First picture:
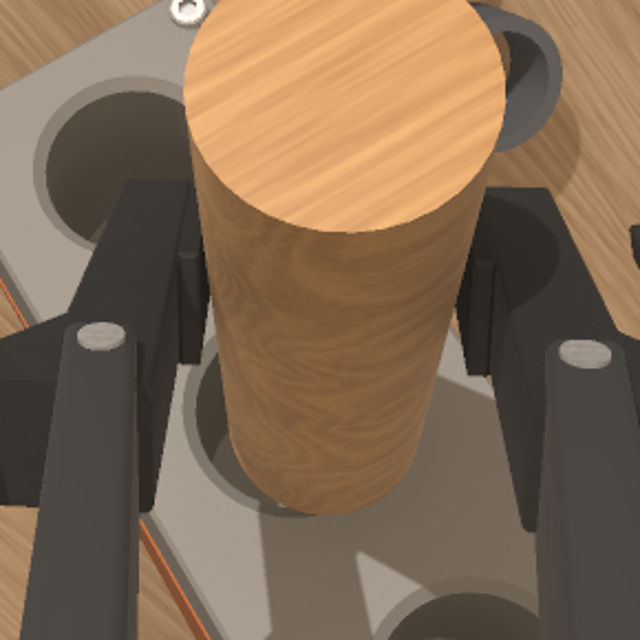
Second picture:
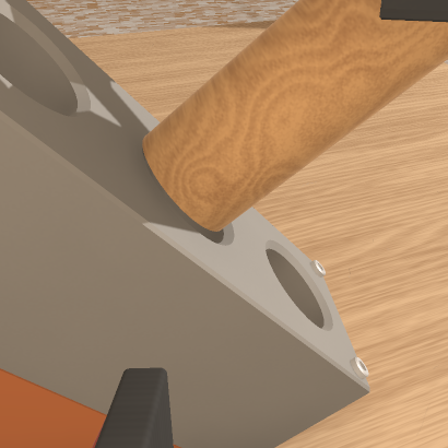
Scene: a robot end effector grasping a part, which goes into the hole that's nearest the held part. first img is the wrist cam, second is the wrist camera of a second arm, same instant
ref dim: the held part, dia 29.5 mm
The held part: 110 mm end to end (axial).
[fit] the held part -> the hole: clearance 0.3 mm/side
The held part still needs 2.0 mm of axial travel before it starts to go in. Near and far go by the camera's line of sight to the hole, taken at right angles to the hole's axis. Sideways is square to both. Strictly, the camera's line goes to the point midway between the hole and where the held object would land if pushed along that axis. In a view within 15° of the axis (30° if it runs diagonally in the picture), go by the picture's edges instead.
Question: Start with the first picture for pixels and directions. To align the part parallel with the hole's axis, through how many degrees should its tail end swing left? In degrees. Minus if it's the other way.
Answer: 0
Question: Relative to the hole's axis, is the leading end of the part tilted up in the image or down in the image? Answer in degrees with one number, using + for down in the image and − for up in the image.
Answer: +1
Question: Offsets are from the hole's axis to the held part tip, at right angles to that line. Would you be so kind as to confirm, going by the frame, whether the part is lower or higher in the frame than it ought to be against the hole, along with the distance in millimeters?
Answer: Lower, 2.5 mm
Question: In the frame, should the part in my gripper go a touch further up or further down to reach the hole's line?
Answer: up
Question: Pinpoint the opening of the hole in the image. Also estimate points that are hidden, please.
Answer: [290, 408]
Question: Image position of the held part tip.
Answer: [323, 419]
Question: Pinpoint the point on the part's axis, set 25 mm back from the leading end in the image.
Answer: [326, 369]
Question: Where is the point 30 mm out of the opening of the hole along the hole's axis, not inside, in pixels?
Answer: [291, 351]
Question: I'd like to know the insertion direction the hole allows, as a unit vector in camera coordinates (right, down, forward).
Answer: [0.11, 0.44, 0.89]
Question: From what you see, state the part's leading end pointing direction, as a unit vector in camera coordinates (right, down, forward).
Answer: [0.11, 0.46, 0.88]
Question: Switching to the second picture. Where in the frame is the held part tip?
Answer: [185, 182]
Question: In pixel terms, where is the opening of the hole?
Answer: [190, 192]
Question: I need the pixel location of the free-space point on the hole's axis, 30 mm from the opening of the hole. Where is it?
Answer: [281, 115]
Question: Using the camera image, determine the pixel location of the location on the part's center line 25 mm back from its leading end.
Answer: [264, 118]
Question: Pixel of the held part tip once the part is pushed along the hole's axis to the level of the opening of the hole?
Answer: [179, 187]
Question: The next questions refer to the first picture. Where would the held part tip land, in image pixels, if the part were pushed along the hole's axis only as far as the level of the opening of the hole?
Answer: [323, 423]
